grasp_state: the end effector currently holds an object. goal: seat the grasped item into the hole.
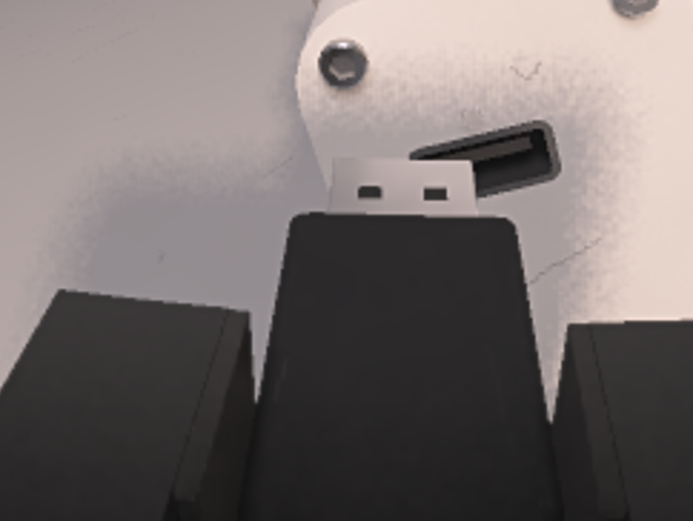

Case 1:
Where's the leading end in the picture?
(402, 179)
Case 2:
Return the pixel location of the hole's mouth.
(484, 165)
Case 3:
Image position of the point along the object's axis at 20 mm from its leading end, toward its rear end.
(401, 328)
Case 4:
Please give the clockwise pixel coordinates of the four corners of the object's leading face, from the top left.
(333, 155), (472, 159), (469, 202), (333, 199)
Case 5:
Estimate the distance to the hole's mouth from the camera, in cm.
9.5 cm
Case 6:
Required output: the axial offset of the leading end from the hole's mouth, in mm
9
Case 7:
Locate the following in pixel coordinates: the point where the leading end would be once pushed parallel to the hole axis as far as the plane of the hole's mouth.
(405, 134)
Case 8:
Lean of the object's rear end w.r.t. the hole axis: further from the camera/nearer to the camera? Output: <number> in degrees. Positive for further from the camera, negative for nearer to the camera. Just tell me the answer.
3
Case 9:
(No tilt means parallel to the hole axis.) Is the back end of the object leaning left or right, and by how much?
Right, 2°
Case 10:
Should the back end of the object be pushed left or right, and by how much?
Left, 2°
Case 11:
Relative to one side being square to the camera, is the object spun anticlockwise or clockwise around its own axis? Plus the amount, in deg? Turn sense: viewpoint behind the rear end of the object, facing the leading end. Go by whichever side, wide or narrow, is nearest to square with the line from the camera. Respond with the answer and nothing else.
1 deg clockwise
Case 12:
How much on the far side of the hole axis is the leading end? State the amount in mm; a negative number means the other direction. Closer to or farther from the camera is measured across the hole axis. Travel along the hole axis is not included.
-4
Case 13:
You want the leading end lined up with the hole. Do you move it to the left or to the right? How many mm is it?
8 mm right
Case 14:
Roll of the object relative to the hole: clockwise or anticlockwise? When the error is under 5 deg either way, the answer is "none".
clockwise
